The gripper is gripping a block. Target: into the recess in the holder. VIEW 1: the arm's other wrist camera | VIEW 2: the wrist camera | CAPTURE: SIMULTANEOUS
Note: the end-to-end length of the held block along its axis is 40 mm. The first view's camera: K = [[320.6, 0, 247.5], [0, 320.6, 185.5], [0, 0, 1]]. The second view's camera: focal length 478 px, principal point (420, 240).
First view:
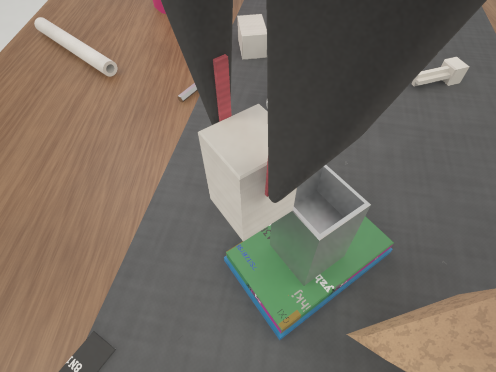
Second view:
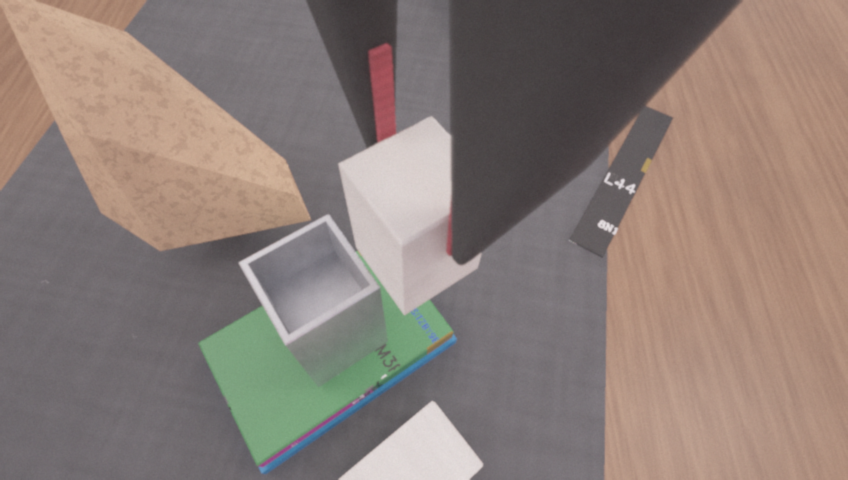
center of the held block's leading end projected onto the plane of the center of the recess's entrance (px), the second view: (416, 260)
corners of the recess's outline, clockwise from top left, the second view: (247, 263), (325, 220), (370, 285), (288, 335)

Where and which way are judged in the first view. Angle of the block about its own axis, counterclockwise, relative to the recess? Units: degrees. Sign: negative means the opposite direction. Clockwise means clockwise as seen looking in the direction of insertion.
0
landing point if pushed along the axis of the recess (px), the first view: (251, 206)
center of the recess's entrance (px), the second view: (308, 274)

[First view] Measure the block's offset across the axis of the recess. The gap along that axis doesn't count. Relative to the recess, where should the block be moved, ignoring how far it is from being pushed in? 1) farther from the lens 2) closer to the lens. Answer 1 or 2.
1

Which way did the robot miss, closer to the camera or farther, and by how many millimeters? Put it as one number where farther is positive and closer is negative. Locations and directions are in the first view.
-10.2 mm

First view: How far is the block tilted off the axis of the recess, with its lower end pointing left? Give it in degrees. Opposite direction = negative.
0

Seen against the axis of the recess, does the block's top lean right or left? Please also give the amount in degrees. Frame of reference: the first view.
0 deg
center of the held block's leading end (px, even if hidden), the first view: (251, 205)
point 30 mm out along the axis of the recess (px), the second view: (283, 219)
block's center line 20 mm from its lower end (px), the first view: (250, 175)

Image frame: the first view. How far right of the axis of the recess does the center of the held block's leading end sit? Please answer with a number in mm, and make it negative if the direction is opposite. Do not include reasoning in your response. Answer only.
-29.3
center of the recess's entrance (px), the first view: (321, 197)
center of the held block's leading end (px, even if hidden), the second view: (416, 258)
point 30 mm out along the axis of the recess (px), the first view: (335, 149)
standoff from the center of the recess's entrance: 1.3 mm
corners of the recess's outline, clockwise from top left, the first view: (280, 191), (323, 166), (364, 203), (319, 234)
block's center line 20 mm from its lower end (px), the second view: (417, 222)
